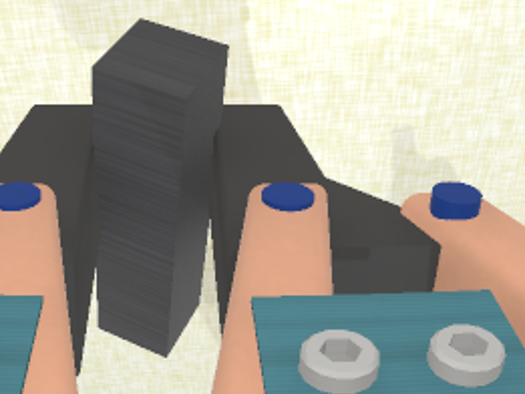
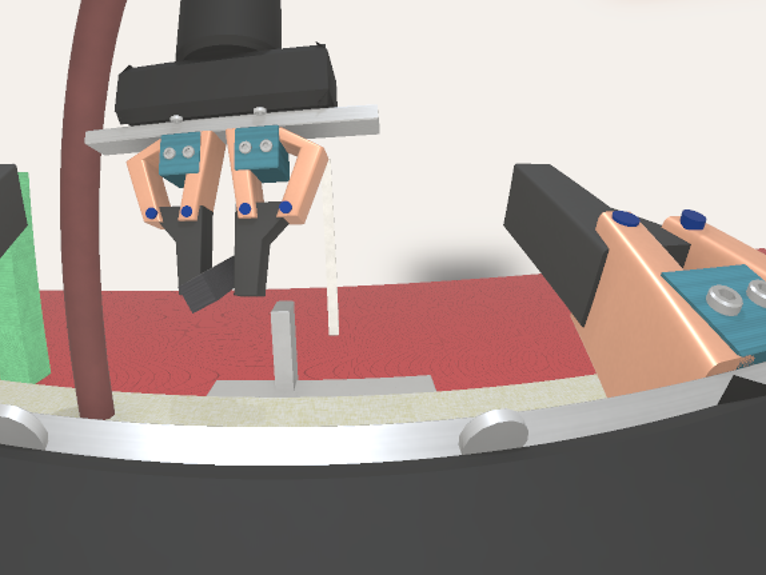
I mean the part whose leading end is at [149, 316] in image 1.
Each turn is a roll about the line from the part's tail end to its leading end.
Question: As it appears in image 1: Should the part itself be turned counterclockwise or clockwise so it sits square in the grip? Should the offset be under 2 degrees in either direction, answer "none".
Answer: counterclockwise
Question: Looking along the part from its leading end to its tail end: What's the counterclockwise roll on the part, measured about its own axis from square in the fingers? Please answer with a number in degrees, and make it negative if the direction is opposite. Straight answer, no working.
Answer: 26
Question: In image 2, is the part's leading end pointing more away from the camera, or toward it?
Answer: toward
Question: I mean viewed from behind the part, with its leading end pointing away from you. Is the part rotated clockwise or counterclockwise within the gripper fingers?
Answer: clockwise
